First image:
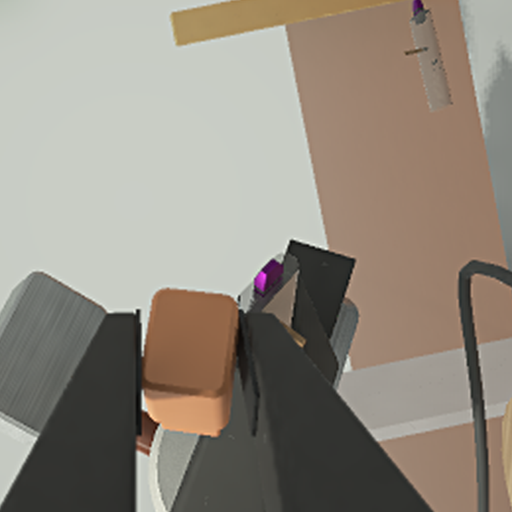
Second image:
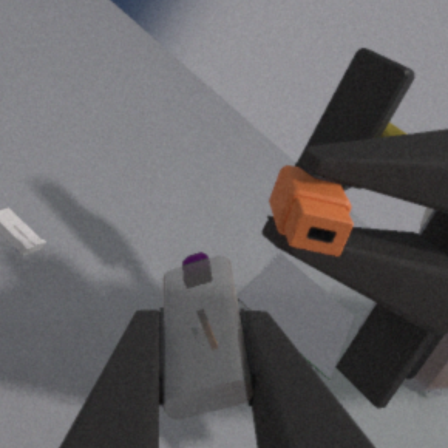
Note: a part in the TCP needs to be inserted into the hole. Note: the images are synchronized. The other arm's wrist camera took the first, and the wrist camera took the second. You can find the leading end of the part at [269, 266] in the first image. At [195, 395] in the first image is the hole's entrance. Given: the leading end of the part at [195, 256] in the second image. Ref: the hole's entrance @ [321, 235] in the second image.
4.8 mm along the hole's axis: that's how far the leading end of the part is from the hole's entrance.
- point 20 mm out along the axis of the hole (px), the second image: [341, 282]
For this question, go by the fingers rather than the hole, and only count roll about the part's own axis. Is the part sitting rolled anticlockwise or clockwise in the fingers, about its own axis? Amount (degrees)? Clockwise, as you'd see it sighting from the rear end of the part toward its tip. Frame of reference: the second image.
anticlockwise, 20°
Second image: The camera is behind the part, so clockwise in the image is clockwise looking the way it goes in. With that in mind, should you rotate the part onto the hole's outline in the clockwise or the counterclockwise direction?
Rotate it in the clockwise direction.
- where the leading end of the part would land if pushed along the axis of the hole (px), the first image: [270, 254]
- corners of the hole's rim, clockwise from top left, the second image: [310, 226], [336, 232], [331, 243], [306, 237]
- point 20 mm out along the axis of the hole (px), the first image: [199, 431]
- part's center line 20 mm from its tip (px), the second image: [200, 307]
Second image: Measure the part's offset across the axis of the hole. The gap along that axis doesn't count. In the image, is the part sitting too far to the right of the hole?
No
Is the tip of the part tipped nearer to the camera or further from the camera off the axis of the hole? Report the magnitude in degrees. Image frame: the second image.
0°
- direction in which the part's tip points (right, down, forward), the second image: [0.01, -0.51, 0.86]
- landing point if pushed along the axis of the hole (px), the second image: [194, 246]
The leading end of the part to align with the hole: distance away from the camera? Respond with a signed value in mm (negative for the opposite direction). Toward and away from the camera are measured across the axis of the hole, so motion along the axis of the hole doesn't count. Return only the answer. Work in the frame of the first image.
-26.3
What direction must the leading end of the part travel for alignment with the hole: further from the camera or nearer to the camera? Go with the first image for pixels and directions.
nearer
